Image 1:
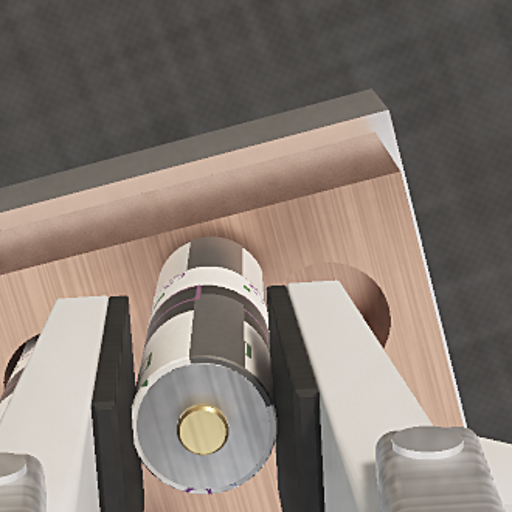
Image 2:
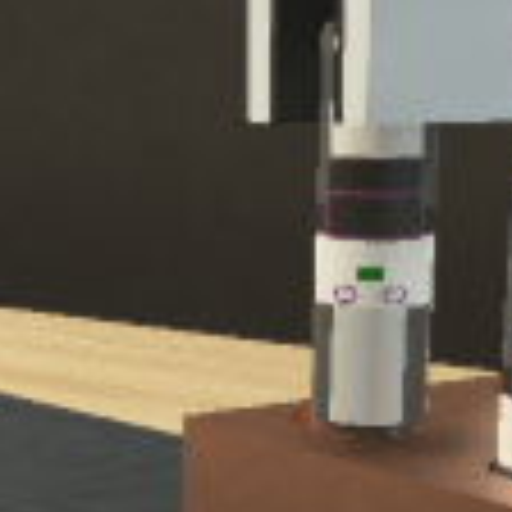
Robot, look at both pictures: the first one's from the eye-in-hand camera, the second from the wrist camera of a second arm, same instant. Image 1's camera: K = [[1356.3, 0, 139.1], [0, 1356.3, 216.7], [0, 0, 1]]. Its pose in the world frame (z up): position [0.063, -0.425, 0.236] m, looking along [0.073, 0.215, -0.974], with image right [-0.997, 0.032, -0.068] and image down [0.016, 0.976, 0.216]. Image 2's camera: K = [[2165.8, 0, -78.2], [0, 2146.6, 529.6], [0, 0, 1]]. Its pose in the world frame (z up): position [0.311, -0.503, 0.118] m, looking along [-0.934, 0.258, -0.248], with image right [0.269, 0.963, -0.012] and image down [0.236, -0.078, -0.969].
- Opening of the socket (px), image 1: [328, 322]
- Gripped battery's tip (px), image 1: [211, 288]
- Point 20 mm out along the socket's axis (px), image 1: [339, 370]
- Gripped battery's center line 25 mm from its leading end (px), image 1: [207, 346]
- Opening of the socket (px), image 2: [351, 418]
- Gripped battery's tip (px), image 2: [367, 422]
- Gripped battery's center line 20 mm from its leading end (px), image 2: [374, 266]
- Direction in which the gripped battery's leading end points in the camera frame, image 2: [0.01, 0.97, 0.25]
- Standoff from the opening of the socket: 2.8 mm
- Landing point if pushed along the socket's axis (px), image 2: [366, 444]
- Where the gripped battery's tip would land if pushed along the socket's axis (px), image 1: [211, 282]
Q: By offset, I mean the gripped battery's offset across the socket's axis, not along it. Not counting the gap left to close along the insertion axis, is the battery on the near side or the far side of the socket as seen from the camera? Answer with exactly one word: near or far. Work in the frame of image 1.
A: near
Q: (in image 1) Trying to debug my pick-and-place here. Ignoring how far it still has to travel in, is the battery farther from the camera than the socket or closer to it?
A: Closer
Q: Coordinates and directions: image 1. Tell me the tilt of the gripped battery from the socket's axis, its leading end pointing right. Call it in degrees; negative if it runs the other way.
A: 0
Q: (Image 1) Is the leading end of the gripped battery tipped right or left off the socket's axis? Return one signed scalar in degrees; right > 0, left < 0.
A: 0
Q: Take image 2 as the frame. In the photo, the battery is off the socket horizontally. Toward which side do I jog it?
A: The left side
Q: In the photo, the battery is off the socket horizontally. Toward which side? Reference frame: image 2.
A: The right side
